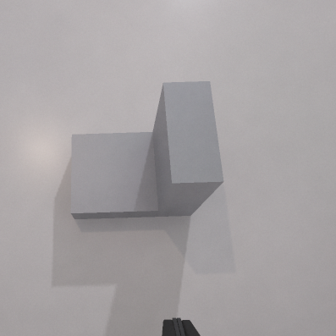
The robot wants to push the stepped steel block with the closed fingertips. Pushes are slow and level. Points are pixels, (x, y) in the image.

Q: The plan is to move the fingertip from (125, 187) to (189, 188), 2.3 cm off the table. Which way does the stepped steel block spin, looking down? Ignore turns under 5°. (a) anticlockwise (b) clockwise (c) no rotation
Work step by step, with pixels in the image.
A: In the image, it goes mostly right.
The center of mass is at (153, 165).
The push's line passes below the center of mass.
Pushing right, below the center of mass, turns it counterclockwise.
Answer: a
